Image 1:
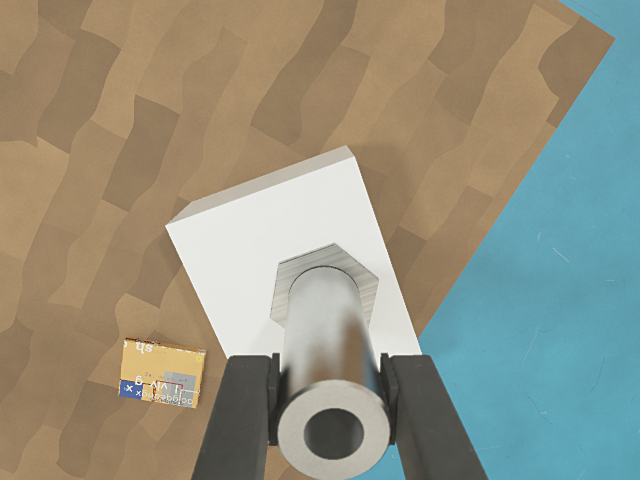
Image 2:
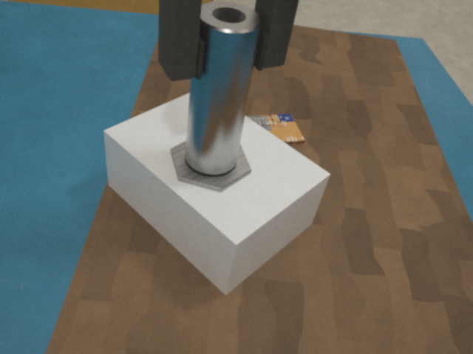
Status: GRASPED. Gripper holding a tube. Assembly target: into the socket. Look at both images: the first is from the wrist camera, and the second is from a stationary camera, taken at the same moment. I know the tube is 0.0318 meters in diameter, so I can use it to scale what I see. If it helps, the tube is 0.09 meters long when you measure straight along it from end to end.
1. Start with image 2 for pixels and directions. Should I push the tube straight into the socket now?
Yes. It's lined up and straight, so push it straight in.
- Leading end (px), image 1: [324, 301]
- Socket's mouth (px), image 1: [324, 299]
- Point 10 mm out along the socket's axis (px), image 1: [324, 308]
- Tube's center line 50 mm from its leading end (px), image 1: [328, 358]
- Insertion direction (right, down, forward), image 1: [-0.02, -0.28, 0.96]
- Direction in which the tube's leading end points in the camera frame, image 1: [-0.02, -0.28, 0.96]
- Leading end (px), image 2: [211, 156]
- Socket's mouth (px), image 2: [210, 158]
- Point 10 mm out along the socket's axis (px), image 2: [212, 146]
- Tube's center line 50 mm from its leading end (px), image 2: [220, 87]
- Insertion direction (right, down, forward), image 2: [-0.13, 0.71, 0.69]
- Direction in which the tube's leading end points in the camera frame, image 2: [-0.13, 0.71, 0.69]
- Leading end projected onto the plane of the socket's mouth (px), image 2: [210, 158]
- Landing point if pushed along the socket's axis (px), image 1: [323, 299]

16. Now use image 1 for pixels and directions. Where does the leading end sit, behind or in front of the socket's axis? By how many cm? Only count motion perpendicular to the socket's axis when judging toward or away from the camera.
0.00 cm
